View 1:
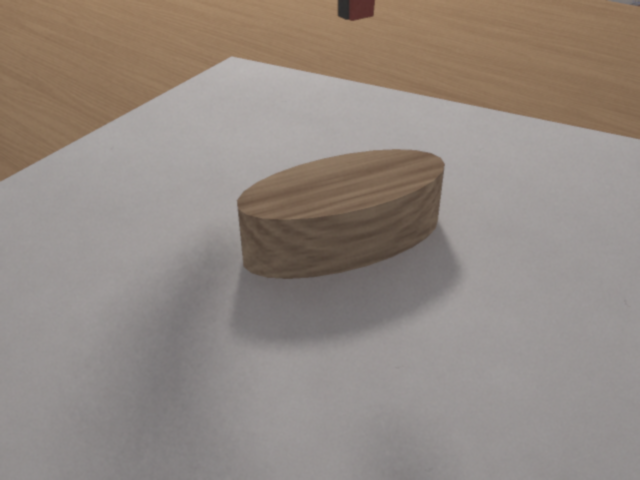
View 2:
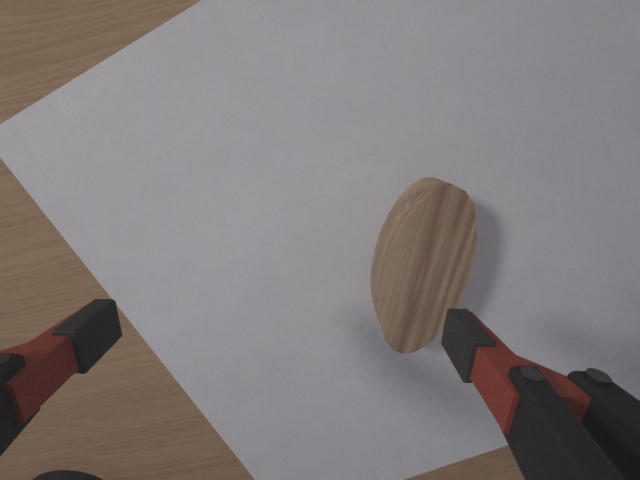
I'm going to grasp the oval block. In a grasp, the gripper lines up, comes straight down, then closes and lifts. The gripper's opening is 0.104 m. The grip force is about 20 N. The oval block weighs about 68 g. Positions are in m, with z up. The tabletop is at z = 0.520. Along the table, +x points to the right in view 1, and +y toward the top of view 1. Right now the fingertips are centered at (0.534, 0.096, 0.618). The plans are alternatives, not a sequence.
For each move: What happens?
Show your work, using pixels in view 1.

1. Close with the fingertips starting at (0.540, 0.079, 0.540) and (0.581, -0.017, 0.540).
Open fingertips: (302, 152) and (401, 268)
Their height above the table: 0.020 m
Way in: clear.
The fingers overlap it by 0.011 m from their tips.
Width at the pads: 0.045 m
Once gripped, the pads press on it head-on.
Weight: about 68 g
Center of mass: (344, 210), 0.000 m horizontally from the middle of where it's gripped
The pads can hold that.
Answer: It's held firmly, and lifts cleanly.

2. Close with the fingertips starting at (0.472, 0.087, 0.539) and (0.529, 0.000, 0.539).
Open fingertips: (174, 147) and (271, 245)
Their height above the table: 0.019 m
Way in: a finger hits the oval block at (284, 217).
Answer: A finger hits the oval block on the way in.

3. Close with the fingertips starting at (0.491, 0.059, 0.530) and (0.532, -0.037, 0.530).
Open fingertips: (203, 190) and (273, 322)
Their height above the table: 0.010 m
Way in: clear.
The fingers overlap it by 0.022 m from their tips.
They meet a corner or a slope.
That's too steep for friction to hold.
Answer: It slips out as the fingers close.

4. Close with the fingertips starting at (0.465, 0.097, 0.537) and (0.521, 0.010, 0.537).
Open fingertips: (164, 141) and (255, 235)
Their height above the table: 0.017 m
Way in: a finger hits the oval block at (274, 210).
Answer: A finger hits the oval block on the way in.

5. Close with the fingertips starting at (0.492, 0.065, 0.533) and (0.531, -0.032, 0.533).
Open fingertips: (205, 178) and (272, 307)
Their height above the table: 0.013 m
Way in: clear.
The fingers overlap it by 0.018 m from their tips.
They meet a corner or a slope.
That's too steep for friction to hold.
Answer: It slips out as the fingers close.

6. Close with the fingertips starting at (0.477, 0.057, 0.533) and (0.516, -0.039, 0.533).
Open fingertips: (173, 187) and (231, 322)
Their height above the table: 0.013 m
Way in: clear.
Between the pads: nothing. They close 0.012 m to the side of it.
Answer: The fingers miss it, and close on air.

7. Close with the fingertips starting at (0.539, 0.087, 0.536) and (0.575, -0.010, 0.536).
Open fingertips: (300, 152) and (384, 266)
Their height above the table: 0.016 m
Way in: clear.
The fingers overlap it by 0.016 m from their tips.
Width at the pads: 0.046 m
Once gripped, the pads press on it head-on.
Weight: about 68 g
Center of mass: (344, 210), 0.001 m horizontally from the middle of where it's gripped
The pads can hold that.
Answer: It's held firmly, and lifts cleanly.

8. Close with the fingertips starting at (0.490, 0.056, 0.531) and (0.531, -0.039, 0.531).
Open fingertips: (200, 191) and (270, 326)
Their height above the table: 0.011 m
Way in: clear.
The fingers overlap it by 0.021 m from their tips.
They meet a corner or a slope.
That's too steep for friction to hold.
Answer: It slips out as the fingers close.
